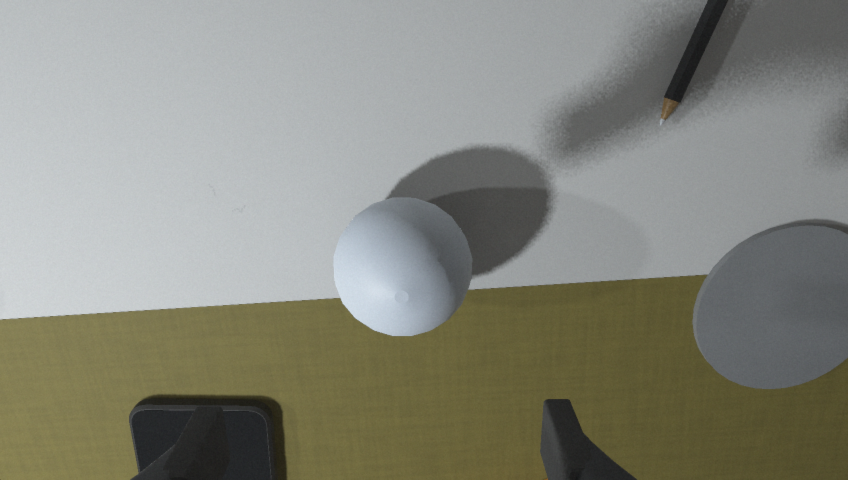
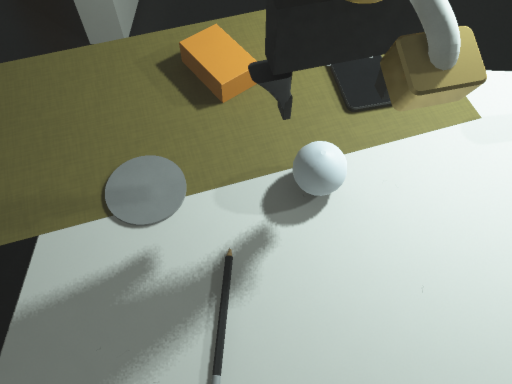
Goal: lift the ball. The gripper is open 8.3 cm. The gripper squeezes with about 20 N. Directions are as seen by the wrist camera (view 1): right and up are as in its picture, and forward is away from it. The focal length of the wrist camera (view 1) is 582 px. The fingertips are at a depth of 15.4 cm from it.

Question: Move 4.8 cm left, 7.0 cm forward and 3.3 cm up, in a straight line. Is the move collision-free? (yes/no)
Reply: no

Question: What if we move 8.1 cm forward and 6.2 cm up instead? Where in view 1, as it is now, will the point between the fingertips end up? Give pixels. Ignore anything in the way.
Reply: (398, 210)

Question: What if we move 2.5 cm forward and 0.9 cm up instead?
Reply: (390, 372)
